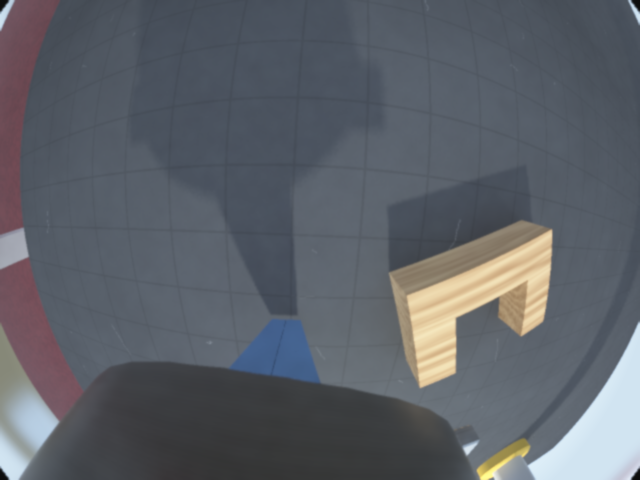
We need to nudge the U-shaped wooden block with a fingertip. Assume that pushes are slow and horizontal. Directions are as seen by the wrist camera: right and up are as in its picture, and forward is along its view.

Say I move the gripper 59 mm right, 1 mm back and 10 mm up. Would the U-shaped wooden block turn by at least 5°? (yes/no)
no
